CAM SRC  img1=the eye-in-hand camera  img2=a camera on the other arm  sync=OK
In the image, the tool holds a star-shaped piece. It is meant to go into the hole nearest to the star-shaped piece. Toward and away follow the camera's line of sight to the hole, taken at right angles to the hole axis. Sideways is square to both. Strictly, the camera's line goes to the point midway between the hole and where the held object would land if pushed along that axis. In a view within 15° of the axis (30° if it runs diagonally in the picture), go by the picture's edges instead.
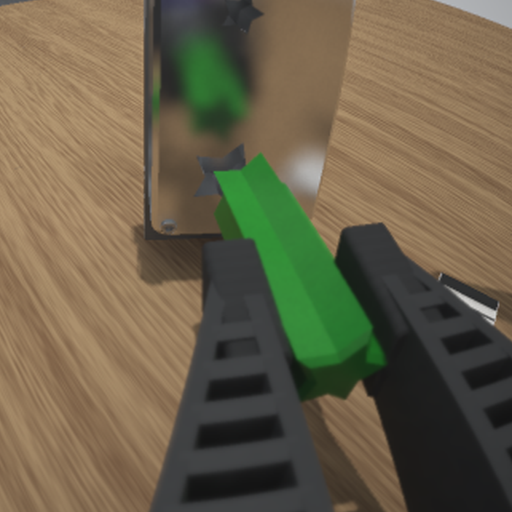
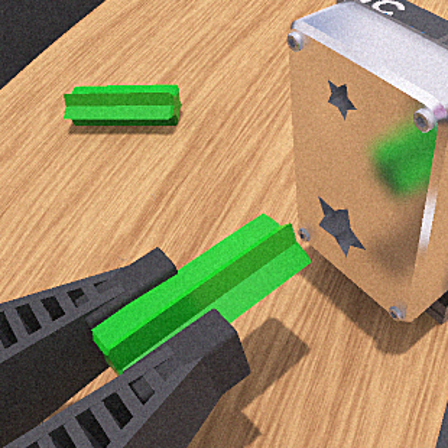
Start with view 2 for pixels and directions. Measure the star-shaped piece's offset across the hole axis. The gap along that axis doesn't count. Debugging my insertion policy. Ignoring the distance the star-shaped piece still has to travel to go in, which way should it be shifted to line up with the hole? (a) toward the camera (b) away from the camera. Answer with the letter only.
b
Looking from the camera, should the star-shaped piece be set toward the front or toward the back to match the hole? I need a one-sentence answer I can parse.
It should be set toward the back.
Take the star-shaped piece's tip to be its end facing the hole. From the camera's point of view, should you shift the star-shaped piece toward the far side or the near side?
The far side
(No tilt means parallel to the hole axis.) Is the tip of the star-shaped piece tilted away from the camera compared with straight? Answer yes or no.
yes
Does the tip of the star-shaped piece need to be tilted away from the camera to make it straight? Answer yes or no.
no
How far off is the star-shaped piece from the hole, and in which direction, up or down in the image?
5.2 mm up
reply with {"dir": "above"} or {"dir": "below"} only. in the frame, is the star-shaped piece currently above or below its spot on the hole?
{"dir": "above"}
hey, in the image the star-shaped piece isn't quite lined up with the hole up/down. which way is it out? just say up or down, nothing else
up
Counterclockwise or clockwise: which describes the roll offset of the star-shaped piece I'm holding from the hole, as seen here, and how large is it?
Counterclockwise, 5°.
